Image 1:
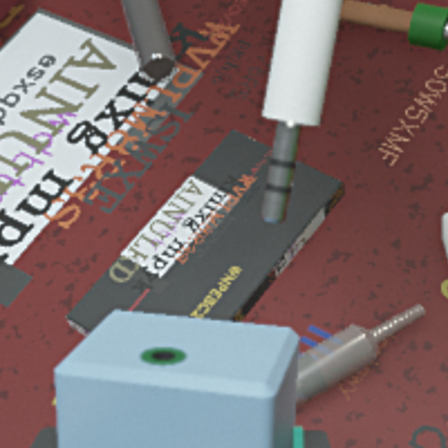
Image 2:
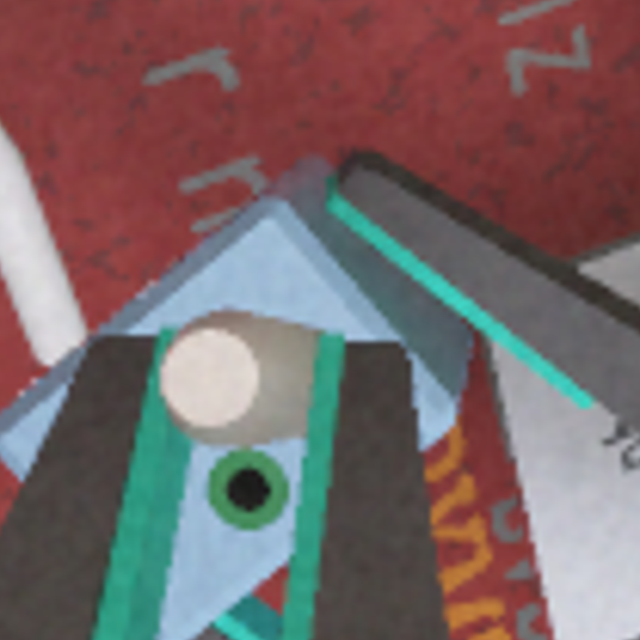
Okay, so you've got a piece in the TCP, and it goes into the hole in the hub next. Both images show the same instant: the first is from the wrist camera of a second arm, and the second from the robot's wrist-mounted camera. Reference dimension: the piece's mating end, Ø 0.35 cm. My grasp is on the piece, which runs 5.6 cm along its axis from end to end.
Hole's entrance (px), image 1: [163, 356]
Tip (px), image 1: [272, 221]
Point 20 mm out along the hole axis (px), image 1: [162, 223]
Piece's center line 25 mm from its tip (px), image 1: [305, 38]
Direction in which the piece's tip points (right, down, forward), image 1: [-0.17, 0.96, 0.22]
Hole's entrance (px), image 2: [247, 489]
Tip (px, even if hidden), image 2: [321, 382]
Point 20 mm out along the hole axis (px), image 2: [214, 550]
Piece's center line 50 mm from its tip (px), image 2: [225, 378]
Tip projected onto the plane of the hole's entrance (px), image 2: [345, 335]
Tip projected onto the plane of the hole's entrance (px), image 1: [267, 354]
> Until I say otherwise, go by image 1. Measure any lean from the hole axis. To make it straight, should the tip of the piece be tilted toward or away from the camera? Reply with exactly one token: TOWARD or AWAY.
AWAY
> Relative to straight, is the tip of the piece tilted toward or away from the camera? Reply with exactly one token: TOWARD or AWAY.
TOWARD
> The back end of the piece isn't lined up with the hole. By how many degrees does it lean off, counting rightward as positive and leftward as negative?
+9°
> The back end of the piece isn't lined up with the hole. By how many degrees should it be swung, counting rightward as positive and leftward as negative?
-9°
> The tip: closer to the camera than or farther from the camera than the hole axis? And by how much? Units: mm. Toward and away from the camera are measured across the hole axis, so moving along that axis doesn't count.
Farther, 1.3 mm
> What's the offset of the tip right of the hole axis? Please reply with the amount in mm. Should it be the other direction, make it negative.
15.3
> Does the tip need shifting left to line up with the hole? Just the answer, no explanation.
Yes
